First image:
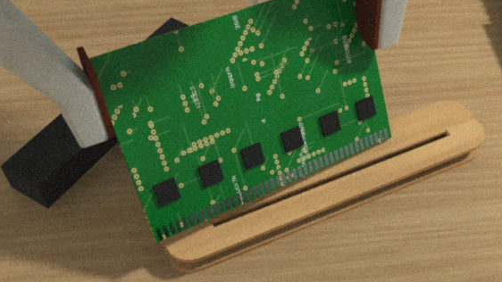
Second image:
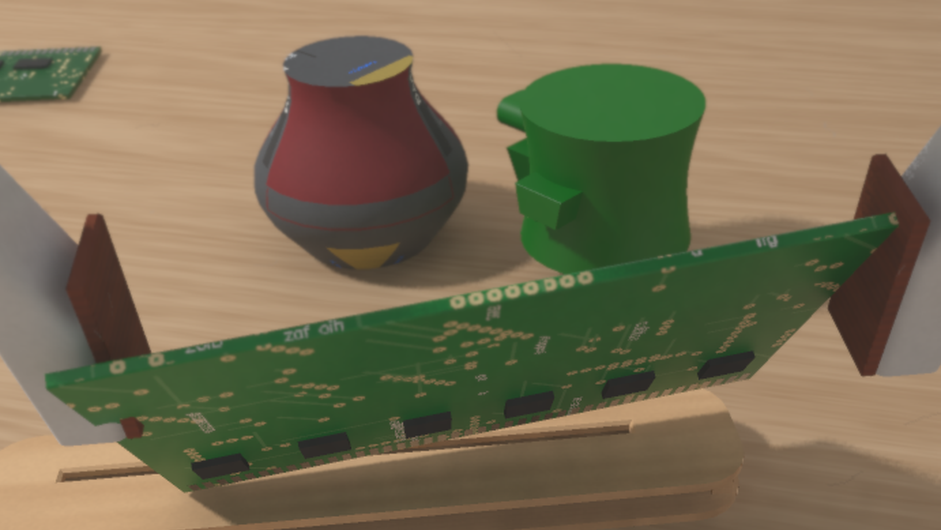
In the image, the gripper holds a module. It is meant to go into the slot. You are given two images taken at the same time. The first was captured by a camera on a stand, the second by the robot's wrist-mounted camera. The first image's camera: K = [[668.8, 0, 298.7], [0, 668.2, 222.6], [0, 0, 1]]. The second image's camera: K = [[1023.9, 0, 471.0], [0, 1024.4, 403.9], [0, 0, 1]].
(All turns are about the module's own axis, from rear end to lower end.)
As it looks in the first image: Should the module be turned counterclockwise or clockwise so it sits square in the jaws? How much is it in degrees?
Clockwise, 7°
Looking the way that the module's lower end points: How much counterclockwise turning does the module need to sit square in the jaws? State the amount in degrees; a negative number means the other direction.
-7
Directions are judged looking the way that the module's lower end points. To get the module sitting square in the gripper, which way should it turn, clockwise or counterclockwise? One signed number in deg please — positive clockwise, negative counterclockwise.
7
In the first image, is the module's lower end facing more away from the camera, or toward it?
Away
